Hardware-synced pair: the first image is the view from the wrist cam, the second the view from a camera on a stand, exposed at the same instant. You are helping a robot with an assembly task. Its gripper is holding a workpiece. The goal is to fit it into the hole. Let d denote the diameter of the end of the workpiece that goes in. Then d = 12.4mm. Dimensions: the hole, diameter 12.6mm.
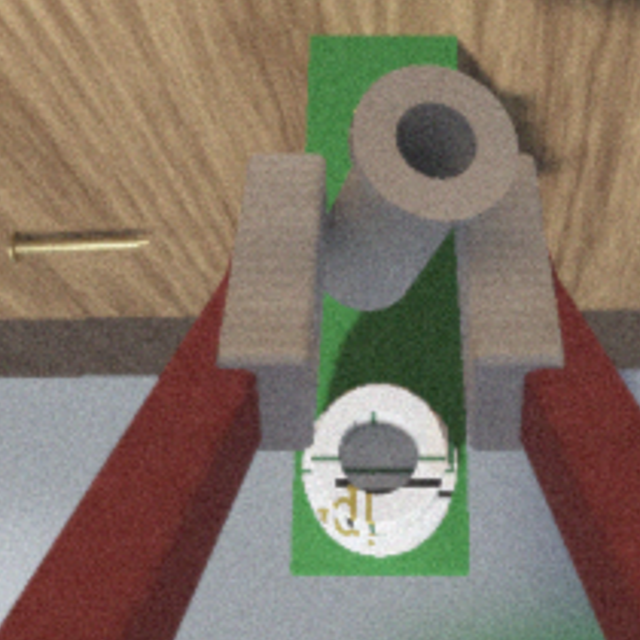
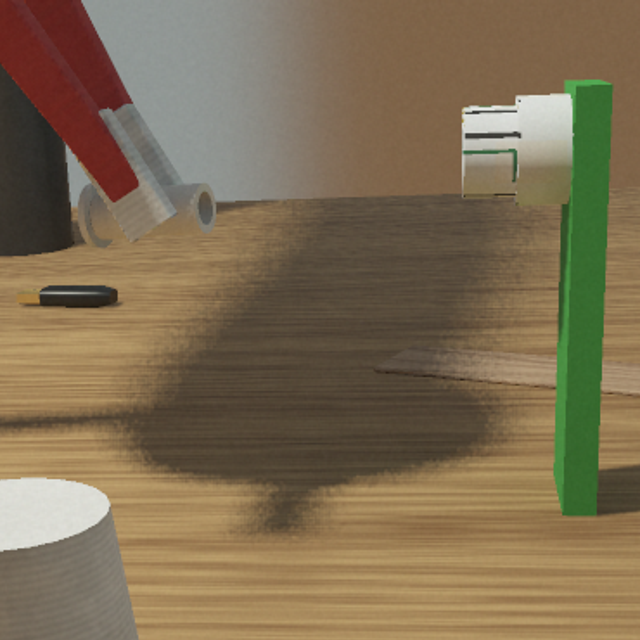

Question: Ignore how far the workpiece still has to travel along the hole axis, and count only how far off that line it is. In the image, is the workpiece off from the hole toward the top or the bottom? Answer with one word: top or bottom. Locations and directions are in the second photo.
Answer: bottom

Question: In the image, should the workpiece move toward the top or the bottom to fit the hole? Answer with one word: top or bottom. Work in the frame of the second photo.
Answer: top

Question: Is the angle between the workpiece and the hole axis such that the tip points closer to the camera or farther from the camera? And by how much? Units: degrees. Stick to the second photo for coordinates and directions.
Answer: 14° closer

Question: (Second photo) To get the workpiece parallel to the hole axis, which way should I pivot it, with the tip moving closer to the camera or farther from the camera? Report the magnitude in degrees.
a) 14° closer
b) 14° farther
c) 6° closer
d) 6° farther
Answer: b

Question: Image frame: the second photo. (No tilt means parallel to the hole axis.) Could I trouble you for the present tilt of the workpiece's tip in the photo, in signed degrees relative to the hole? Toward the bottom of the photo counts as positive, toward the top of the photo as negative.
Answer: -3°

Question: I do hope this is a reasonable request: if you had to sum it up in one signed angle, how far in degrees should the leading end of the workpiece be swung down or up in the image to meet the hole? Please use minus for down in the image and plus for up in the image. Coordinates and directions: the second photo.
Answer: -3°

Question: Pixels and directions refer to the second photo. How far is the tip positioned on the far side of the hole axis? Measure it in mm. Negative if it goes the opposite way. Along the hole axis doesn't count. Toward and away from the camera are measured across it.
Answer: 0

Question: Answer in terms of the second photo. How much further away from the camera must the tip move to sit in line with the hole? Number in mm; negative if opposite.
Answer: 0
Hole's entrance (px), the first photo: (378, 452)
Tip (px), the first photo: (363, 259)
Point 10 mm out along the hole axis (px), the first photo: (378, 440)
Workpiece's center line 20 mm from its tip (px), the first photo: (406, 189)
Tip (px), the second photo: (205, 208)
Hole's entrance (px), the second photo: (462, 153)
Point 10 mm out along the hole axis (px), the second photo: (419, 154)
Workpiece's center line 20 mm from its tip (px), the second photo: (134, 213)
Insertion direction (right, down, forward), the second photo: [0.98, 0.01, -0.19]
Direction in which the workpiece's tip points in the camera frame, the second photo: [0.90, 0.01, -0.43]
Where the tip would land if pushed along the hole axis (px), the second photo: (461, 201)
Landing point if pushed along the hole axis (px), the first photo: (372, 378)
